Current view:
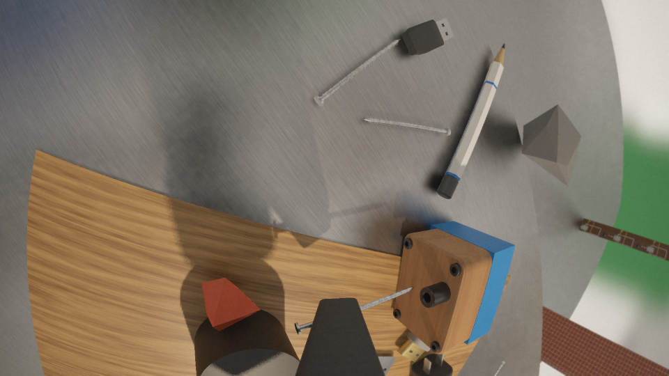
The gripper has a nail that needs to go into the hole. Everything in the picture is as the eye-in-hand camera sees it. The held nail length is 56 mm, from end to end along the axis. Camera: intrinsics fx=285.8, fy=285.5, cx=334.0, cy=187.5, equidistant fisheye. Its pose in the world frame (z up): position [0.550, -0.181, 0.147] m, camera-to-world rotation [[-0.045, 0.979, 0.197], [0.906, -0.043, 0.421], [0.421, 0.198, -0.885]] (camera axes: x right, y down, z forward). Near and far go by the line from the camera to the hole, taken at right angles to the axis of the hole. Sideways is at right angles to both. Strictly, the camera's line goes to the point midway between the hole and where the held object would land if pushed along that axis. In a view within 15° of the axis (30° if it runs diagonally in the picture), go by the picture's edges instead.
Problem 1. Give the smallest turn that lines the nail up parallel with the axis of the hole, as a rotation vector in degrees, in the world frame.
[0, 0, -7]
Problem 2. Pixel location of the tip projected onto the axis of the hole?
[417, 301]
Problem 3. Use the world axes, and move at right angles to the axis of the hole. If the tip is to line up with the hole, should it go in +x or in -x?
+x
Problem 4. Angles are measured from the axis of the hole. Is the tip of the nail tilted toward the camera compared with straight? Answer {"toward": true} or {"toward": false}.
{"toward": true}
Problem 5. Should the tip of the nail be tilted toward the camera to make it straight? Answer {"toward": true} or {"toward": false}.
{"toward": false}
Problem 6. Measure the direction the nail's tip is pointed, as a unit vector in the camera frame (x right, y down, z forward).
[0.91, -0.15, 0.39]
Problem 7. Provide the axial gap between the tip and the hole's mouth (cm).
0.55 cm
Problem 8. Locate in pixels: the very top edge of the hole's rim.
[424, 293]
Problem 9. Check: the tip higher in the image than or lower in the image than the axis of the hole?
Higher
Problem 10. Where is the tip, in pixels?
[413, 287]
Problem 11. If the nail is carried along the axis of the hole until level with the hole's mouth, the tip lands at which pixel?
[422, 284]
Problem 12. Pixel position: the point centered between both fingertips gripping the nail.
[339, 311]
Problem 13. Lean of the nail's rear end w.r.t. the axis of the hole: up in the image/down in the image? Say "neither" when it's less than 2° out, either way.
Down
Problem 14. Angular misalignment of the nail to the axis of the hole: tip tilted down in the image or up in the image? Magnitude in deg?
Up, 5°
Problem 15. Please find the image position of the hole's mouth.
[426, 298]
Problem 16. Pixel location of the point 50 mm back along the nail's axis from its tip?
[310, 324]
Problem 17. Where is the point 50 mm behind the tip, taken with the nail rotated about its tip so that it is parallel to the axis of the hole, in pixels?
[310, 313]
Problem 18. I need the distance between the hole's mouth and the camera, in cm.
13.9 cm
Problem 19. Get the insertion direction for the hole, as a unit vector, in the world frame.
[0.00, 1.00, 0.00]
